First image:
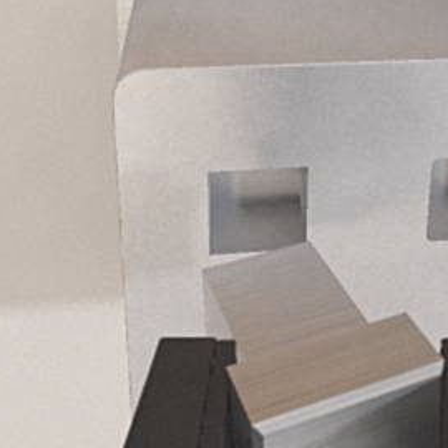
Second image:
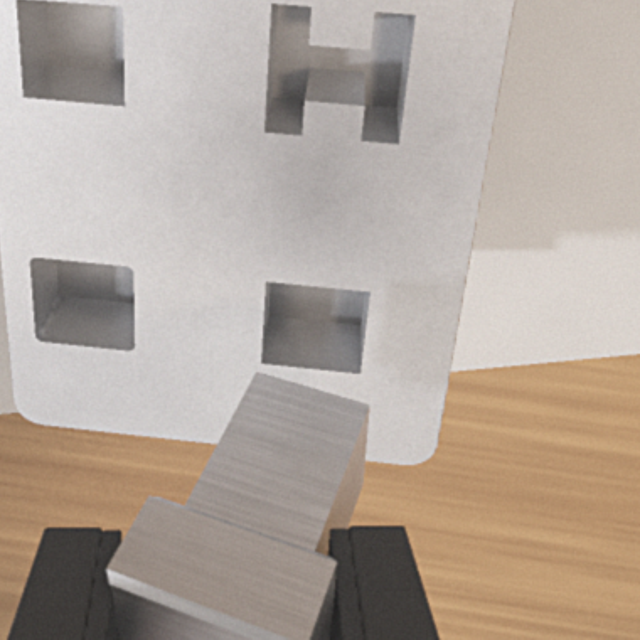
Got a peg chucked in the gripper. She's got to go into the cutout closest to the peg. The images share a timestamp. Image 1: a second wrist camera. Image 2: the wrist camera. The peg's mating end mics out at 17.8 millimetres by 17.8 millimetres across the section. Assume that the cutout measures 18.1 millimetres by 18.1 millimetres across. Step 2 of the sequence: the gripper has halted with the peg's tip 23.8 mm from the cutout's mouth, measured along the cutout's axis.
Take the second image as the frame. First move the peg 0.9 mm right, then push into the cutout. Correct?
Not yet. That move goes the wrong way. Swing the peg's rear end 15° right and 7° toward the camera, pivoting on its tip. Move the peg 0.9 mm left. Then push it straight in.
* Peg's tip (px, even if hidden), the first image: (258, 302)
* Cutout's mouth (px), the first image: (258, 211)
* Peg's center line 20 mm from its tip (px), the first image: (301, 381)
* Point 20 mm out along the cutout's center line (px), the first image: (263, 285)
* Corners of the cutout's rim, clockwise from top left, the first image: (207, 171), (308, 166), (306, 248), (209, 255)
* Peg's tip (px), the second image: (311, 426)
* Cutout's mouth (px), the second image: (314, 328)
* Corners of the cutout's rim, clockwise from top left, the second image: (265, 281), (370, 291), (360, 374), (260, 363)
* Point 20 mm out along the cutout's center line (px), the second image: (307, 408)
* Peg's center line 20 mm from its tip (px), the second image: (263, 535)
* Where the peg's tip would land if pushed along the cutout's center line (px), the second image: (319, 329)
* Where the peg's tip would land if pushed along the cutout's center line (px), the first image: (253, 211)

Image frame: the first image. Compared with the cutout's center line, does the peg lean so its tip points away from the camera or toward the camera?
Away

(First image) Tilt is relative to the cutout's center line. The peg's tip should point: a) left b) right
b
